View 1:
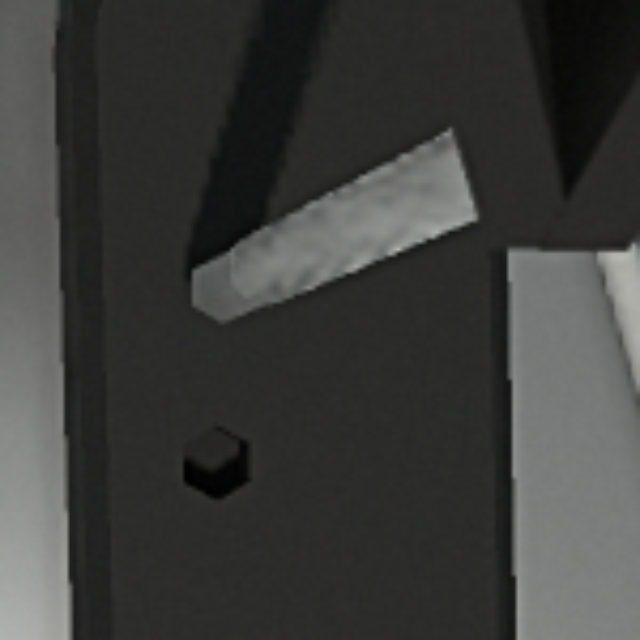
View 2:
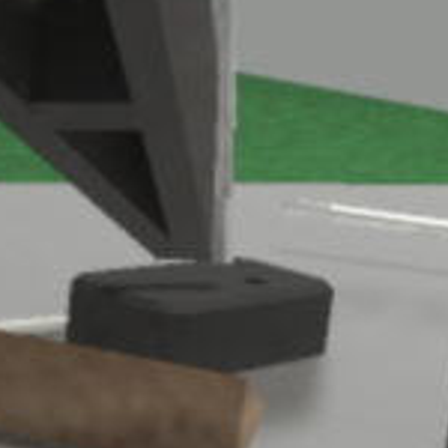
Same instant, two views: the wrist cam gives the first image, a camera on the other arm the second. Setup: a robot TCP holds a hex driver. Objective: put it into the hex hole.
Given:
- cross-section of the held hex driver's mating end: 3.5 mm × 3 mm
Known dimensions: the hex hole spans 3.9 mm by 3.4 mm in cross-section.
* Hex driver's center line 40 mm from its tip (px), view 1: (439, 186)
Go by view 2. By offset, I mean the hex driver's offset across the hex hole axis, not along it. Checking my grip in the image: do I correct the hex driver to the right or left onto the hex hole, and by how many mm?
Right, 5.4 mm
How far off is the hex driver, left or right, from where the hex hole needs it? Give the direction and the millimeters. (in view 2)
5.4 mm left
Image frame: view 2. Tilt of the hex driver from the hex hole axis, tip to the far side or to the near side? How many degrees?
0°
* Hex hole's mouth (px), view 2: (254, 281)
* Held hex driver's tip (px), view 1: (221, 288)
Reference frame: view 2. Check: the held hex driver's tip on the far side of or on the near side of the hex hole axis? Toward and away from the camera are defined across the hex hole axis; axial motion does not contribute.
Near side
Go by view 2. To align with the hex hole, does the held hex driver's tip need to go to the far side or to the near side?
Far side
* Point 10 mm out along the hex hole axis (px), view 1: (243, 467)
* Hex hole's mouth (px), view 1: (216, 463)
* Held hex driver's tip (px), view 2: (220, 263)
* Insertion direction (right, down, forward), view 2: [-0.14, 0.95, 0.27]
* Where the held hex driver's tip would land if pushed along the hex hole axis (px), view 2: (218, 286)
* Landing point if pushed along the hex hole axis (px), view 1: (212, 290)
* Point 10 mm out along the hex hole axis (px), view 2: (262, 217)
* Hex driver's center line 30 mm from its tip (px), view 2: (221, 56)
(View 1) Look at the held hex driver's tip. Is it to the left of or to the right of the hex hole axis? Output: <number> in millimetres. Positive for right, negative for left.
-0.3
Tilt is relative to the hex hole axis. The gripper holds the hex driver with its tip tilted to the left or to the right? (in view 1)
The tip is tilted to the left.
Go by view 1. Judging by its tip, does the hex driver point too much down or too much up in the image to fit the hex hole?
down
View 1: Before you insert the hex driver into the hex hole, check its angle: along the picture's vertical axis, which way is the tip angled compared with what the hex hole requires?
Down
